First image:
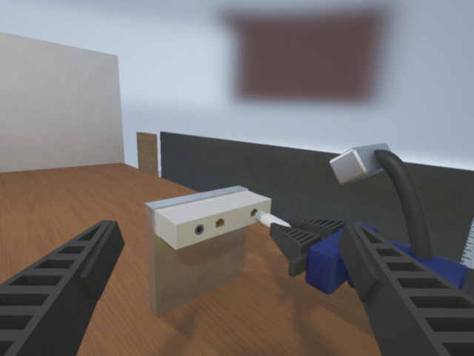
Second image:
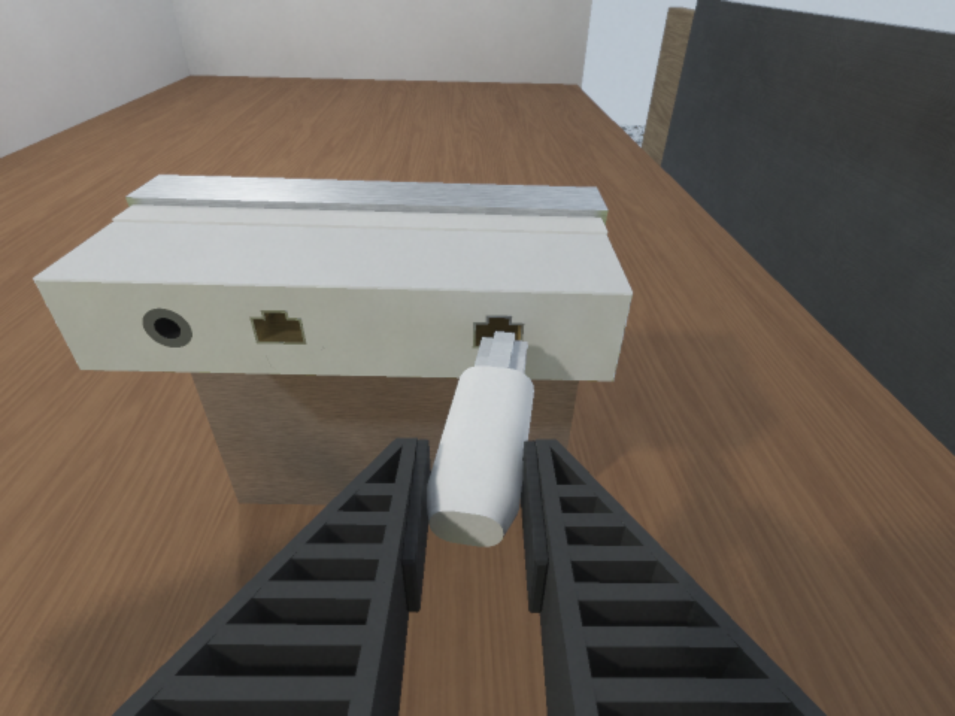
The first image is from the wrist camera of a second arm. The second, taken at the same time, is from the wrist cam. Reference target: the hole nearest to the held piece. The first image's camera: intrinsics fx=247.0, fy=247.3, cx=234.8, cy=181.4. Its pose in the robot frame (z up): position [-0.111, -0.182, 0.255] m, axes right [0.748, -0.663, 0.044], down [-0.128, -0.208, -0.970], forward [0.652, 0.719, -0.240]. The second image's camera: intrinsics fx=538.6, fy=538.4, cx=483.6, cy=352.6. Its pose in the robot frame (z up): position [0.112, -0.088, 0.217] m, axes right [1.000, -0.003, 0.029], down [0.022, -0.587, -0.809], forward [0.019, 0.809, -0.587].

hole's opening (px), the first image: x=254, y=213
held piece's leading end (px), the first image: x=258, y=214
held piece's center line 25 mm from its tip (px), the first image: x=270, y=221
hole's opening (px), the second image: x=498, y=335
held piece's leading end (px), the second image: x=504, y=349
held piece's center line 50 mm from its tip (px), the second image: x=470, y=507
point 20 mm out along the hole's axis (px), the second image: x=500, y=383
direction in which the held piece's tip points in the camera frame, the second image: [0.16, -0.59, 0.79]
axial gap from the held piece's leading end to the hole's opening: 6 mm
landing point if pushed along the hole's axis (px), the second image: x=503, y=335
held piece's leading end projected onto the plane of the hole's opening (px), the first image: x=255, y=212
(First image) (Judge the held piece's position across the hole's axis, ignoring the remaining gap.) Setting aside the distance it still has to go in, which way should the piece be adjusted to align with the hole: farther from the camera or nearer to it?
Nearer
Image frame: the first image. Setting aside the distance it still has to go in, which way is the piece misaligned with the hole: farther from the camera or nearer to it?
Farther
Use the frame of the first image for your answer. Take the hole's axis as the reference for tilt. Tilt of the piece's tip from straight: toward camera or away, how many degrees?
Away, 8°
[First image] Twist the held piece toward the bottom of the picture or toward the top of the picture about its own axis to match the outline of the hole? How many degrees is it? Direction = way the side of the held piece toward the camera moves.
up, 1 deg
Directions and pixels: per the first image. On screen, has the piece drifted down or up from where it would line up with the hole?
Up
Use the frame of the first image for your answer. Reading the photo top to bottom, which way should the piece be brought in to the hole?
Toward the bottom
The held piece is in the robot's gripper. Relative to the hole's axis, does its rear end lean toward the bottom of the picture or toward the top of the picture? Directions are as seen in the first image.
down
